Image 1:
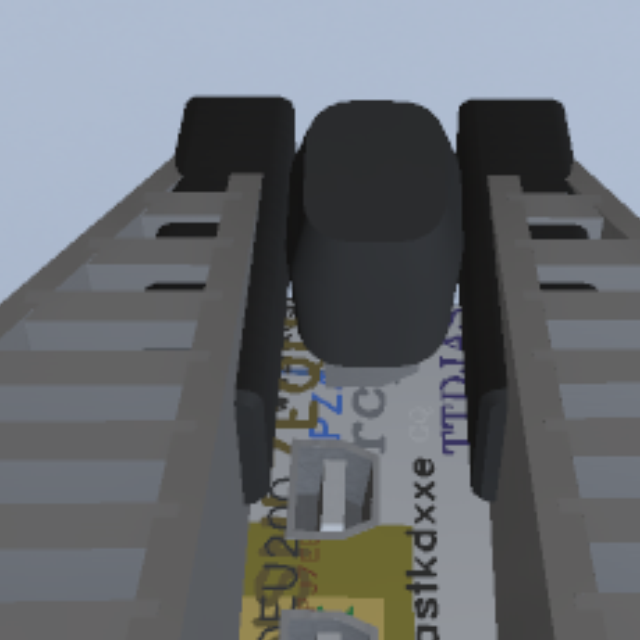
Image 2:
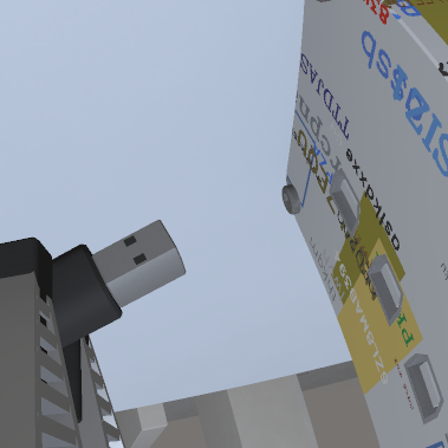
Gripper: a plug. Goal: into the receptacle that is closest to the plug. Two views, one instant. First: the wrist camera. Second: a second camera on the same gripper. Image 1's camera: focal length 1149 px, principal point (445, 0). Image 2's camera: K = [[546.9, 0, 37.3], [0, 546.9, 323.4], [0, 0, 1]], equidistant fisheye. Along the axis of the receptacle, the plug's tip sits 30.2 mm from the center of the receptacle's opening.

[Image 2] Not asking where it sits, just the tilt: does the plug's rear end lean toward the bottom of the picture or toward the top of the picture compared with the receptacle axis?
Down

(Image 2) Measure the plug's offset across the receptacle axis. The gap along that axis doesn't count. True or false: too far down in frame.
False

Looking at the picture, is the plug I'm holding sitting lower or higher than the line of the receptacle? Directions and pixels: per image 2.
higher

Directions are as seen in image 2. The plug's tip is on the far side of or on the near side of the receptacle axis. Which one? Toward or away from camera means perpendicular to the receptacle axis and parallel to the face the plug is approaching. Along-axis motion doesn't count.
Near side

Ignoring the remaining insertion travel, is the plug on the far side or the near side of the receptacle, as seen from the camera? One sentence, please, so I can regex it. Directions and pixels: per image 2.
It is on the near side.
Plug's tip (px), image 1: (373, 338)
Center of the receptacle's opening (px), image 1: (334, 488)
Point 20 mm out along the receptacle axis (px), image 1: (351, 397)
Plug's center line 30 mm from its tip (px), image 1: (375, 181)
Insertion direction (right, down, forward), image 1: [-0.14, 0.70, 0.70]
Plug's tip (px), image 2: (172, 243)
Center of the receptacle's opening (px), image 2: (345, 200)
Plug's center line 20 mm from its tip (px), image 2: (59, 302)
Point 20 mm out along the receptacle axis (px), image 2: (234, 230)
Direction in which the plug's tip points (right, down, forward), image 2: [0.87, -0.46, -0.20]
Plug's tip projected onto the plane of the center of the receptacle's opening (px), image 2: (345, 195)
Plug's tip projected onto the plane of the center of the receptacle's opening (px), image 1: (344, 485)

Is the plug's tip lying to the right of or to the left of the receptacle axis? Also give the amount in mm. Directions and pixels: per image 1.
Right, 0.9 mm

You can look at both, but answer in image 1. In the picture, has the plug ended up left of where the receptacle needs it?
No
